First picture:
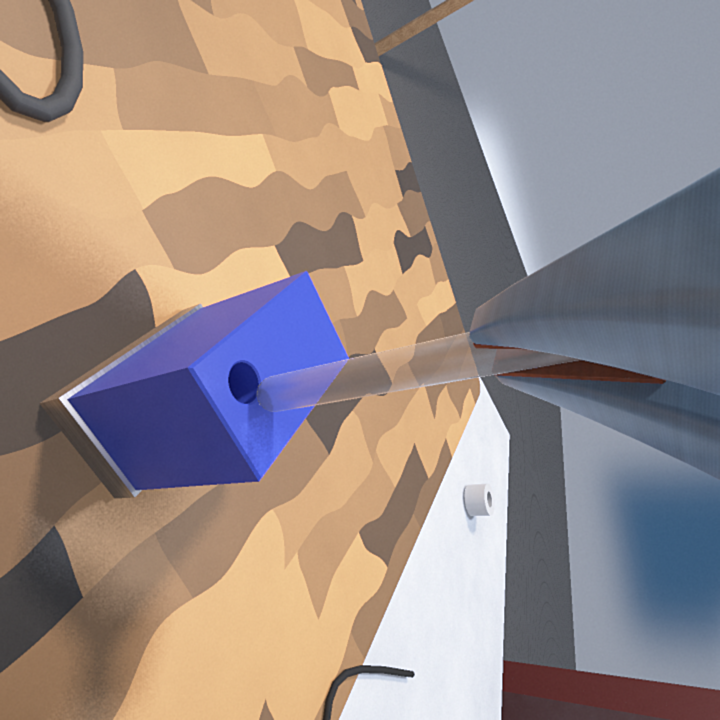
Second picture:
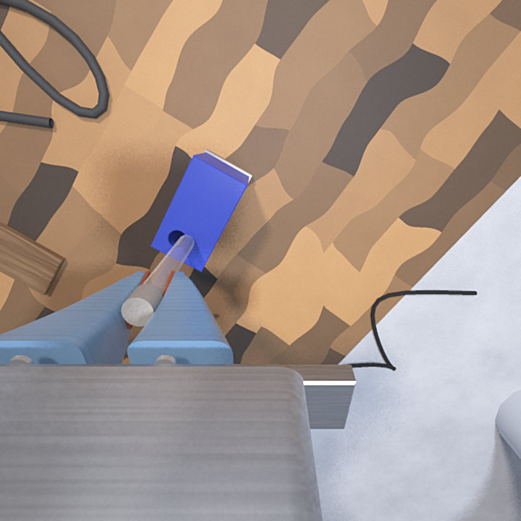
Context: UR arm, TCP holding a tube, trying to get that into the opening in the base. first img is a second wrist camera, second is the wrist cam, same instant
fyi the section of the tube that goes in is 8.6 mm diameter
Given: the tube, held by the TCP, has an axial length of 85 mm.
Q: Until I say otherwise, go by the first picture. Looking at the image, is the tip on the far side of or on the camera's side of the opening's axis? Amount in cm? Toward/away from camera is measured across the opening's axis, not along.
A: far side, 0.44 cm

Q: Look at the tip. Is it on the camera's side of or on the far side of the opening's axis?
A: far side

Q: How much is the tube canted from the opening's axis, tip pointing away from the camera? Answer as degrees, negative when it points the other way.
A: 0.0
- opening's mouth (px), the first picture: (245, 382)
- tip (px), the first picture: (261, 396)
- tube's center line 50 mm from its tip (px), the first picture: (456, 358)
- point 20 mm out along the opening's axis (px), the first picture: (312, 367)
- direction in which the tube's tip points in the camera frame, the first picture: [-0.84, 0.19, 0.51]
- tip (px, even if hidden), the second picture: (187, 240)
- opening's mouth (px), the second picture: (177, 239)
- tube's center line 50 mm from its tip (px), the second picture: (165, 272)
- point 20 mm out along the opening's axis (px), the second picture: (168, 250)
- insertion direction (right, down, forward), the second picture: [0.00, -0.32, 0.95]
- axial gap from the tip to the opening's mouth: 0.02 cm
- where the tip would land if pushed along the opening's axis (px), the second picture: (187, 240)
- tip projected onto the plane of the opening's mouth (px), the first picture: (261, 396)

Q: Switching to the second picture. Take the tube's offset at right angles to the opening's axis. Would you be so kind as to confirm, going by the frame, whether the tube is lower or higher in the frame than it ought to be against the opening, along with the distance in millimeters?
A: Lower, 0.8 mm

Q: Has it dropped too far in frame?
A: Yes
